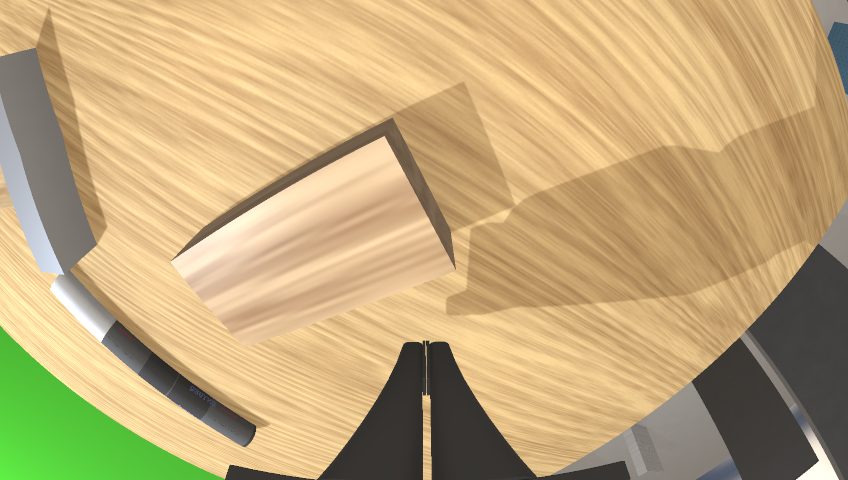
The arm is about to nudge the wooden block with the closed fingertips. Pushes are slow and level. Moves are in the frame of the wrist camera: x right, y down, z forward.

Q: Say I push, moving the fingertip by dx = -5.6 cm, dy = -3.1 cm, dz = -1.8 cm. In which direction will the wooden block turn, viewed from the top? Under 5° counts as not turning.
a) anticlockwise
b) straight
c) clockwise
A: c

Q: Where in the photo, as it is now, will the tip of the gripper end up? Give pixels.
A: (239, 257)

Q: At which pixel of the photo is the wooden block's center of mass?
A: (304, 246)

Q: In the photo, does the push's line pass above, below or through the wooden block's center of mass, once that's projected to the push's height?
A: Below it

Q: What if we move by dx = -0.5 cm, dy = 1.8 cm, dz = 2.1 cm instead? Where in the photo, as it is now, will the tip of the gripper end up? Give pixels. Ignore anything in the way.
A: (412, 375)
